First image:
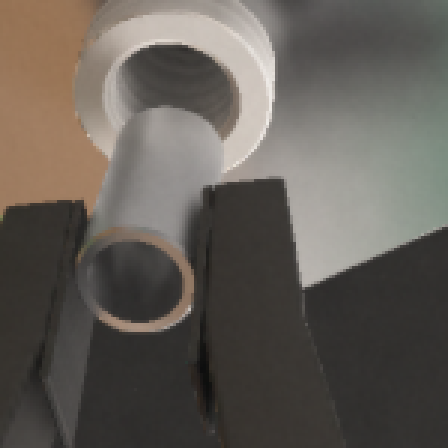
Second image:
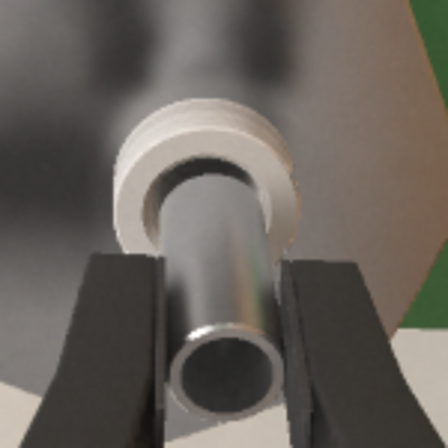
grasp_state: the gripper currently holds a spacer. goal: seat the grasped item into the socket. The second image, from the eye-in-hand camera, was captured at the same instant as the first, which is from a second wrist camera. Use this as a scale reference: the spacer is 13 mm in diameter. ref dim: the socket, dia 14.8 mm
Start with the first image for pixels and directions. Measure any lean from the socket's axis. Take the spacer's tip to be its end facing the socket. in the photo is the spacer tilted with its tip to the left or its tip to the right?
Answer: right
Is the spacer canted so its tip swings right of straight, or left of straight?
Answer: Right
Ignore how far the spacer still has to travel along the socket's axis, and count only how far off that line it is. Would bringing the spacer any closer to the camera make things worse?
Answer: No
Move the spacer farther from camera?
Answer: No
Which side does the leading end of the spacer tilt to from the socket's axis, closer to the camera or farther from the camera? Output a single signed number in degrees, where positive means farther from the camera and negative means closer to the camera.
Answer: 4.4
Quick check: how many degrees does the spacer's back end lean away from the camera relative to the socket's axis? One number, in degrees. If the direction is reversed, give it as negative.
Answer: -4.4
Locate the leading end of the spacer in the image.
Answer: (170, 156)
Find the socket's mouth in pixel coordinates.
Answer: (171, 101)
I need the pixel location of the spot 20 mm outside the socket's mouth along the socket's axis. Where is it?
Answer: (154, 193)
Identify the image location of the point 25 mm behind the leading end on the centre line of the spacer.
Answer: (139, 268)
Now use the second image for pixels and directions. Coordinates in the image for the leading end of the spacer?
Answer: (211, 219)
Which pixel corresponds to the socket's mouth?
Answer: (207, 212)
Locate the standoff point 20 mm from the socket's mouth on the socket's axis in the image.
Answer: (214, 302)
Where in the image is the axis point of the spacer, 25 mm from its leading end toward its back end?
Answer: (225, 358)
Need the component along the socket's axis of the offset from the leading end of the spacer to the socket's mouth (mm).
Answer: 7.2 mm
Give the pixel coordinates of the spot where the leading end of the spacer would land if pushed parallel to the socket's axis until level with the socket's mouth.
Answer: (208, 190)
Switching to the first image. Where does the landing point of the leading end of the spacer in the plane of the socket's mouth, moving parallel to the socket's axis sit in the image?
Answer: (175, 124)
